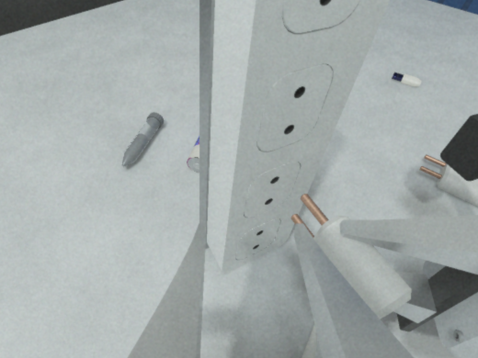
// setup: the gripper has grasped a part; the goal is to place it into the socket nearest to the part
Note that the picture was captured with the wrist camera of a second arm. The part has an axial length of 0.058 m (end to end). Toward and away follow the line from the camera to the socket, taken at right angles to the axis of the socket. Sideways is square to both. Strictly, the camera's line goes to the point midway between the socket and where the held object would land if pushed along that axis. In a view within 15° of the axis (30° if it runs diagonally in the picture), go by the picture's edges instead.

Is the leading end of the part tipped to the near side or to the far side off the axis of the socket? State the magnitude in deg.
2° to the near side
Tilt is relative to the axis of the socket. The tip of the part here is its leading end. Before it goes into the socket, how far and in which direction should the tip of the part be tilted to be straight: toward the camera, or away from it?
2° away from the camera
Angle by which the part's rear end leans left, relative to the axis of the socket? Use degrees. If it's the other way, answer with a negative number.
1
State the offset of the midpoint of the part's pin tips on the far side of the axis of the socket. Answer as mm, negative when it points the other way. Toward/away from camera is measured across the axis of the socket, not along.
3.7
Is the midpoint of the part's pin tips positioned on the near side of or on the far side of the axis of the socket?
far side
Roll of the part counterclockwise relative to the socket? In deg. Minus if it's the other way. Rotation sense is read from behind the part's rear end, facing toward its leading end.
0
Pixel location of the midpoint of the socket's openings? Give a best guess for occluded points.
[271, 191]
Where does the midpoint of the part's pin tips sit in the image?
[298, 206]
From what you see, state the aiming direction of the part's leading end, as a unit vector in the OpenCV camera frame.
[-0.47, -0.69, 0.55]
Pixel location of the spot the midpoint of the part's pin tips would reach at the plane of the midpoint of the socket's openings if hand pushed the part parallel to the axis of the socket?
[282, 186]
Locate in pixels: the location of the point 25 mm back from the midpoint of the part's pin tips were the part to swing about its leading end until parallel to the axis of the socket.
[331, 246]
